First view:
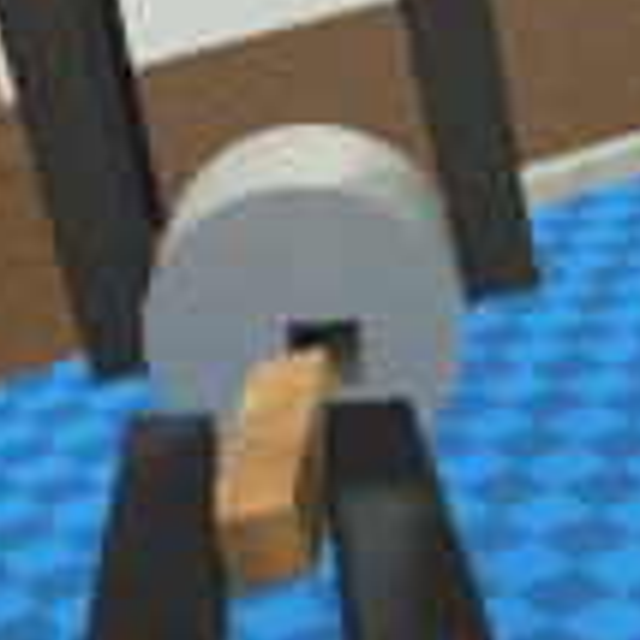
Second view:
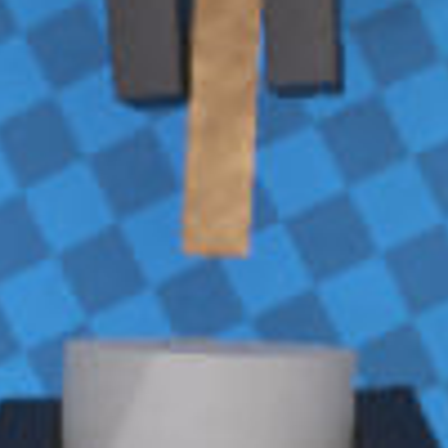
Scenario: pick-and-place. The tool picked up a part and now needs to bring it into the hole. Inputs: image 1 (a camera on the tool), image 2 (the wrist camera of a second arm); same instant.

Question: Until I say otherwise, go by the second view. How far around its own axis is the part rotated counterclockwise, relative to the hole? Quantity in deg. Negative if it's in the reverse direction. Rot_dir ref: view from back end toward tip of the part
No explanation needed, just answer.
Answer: 14
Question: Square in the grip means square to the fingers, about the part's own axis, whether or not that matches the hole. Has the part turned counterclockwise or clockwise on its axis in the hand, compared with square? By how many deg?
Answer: 14° counterclockwise
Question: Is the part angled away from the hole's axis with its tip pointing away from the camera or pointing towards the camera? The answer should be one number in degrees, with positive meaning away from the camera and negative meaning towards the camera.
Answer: 6
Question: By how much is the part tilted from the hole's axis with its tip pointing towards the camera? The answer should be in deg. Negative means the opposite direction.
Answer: -6
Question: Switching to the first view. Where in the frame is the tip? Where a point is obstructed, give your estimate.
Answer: (300, 387)
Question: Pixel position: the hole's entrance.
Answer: (325, 354)
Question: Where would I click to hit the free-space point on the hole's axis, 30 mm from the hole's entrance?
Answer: (313, 482)
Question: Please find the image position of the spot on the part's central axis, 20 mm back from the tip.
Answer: (283, 459)
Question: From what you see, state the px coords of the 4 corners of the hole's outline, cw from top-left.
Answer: (286, 322), (359, 320), (362, 386), (291, 388)
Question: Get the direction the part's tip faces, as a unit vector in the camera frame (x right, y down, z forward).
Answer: [0.09, -0.35, 0.93]
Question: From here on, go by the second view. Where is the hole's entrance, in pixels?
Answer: (195, 344)
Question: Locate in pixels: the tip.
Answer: (213, 254)
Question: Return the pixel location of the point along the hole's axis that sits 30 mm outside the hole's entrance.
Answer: (203, 100)
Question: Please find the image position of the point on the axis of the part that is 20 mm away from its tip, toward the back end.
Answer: (221, 89)
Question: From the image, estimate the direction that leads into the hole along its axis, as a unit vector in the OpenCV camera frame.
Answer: [-0.04, 1.00, 0.09]
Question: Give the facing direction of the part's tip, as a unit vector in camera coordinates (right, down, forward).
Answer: [-0.05, 0.98, 0.19]
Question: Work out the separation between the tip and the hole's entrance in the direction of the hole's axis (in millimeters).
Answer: 11.0
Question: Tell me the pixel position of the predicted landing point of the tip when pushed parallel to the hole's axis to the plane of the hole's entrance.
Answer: (210, 345)
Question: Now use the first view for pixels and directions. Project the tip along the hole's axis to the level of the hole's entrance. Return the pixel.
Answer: (305, 345)
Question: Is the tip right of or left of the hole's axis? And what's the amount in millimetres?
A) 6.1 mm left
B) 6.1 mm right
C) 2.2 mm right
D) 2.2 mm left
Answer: D
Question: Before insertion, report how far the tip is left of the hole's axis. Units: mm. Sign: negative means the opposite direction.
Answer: 2.2
